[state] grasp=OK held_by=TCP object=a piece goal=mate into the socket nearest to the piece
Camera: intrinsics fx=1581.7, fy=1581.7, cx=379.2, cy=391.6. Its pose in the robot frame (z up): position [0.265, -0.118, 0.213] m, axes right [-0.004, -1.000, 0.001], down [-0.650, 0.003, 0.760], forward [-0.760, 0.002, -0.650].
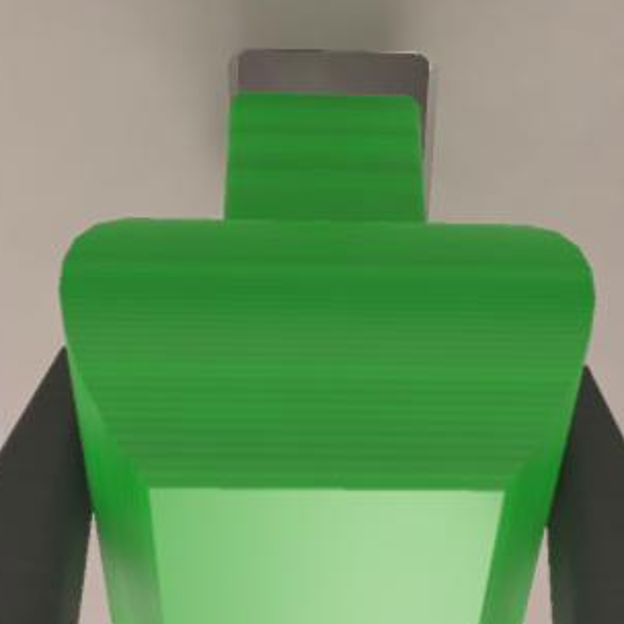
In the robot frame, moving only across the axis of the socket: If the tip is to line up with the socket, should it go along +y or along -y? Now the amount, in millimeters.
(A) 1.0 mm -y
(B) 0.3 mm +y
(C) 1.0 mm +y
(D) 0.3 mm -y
A

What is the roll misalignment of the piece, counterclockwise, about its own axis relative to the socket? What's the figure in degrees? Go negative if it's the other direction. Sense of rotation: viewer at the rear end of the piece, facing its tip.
-1

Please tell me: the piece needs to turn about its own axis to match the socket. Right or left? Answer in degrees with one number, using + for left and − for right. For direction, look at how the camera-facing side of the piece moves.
+1

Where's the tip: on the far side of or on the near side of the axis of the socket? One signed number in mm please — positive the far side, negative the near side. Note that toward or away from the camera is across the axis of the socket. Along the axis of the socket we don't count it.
-0.3

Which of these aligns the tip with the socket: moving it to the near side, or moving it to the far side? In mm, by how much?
0.3 mm to the far side

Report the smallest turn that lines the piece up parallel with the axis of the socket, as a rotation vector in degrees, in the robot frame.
[-1, 2, 0]

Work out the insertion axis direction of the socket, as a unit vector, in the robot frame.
[0.00, 0.00, -1.00]

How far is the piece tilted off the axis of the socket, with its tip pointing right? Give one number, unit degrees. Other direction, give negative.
-1

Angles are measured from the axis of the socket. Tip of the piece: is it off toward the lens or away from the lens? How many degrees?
Toward the lens, 2°

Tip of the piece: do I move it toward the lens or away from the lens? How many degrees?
Away from the lens, 2°
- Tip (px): (322, 182)
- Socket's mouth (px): (332, 156)
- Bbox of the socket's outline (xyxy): [236, 55, 430, 247]
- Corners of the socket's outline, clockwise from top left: (236, 55), (430, 59), (418, 247), (245, 243)
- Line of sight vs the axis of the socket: 41°
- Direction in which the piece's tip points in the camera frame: [-0.02, -0.78, 0.62]
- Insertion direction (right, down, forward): [0.00, -0.76, 0.65]
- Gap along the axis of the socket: 4.2 mm
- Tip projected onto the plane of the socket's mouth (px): (322, 154)
